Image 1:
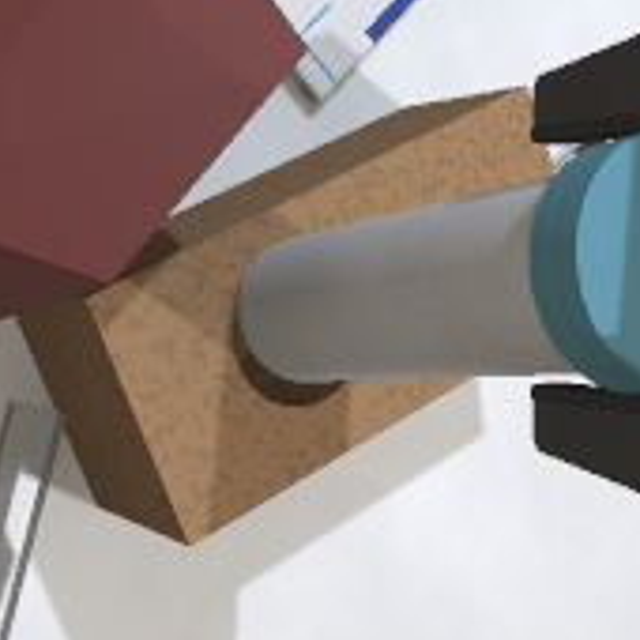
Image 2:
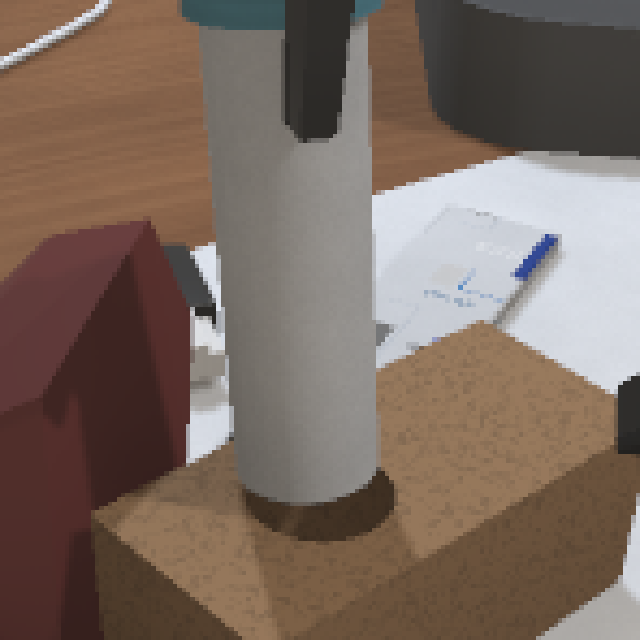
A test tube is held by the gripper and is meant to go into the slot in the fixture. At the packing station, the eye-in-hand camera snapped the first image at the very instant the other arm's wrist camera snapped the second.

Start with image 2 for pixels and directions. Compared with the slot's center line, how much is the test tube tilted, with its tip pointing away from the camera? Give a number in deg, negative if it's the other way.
-4

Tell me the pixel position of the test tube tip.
(307, 468)

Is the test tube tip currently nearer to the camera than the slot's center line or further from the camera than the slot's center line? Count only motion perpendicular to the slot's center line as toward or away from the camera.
Further

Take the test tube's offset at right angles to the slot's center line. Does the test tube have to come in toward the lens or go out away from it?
in

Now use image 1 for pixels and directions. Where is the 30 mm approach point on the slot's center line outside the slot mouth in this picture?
(410, 341)

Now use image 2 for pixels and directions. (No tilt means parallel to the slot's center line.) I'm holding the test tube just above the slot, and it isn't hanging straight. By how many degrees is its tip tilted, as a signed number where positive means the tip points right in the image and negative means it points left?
4°

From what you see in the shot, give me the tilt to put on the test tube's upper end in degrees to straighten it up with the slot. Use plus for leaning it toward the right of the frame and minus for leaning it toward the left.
4°

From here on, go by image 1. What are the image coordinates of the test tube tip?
(301, 309)

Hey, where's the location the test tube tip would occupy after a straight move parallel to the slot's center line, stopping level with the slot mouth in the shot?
(293, 309)

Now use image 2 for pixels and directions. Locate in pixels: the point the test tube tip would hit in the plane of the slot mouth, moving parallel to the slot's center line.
(306, 481)

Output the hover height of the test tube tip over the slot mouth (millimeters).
2

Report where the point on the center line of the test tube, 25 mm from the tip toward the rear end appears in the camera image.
(299, 325)

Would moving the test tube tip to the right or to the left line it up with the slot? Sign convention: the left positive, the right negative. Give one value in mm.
-2

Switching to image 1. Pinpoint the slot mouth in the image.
(298, 331)

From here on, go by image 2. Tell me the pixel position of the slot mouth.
(320, 493)

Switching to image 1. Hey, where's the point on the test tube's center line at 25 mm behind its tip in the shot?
(387, 298)
